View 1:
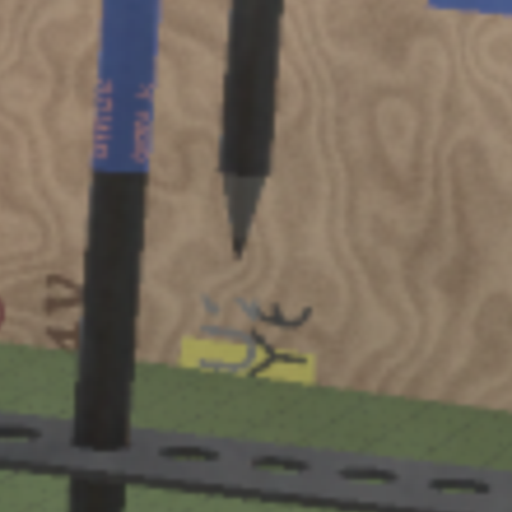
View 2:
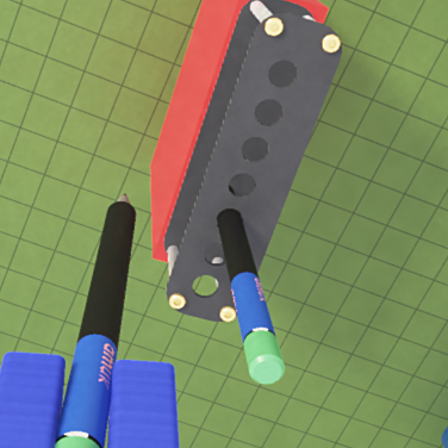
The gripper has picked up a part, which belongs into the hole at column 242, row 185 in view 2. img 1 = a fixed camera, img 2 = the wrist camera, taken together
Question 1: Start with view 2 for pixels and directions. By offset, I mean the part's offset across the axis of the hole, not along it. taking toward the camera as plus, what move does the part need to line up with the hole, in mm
-13.8 mm
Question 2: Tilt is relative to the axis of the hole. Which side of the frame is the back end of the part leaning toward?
Left
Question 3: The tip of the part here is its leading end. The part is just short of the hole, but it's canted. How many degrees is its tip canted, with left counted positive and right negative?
-3°
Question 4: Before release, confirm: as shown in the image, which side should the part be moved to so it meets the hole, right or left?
Right
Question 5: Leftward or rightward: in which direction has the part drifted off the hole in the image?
Leftward
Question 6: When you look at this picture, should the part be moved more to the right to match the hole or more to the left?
right
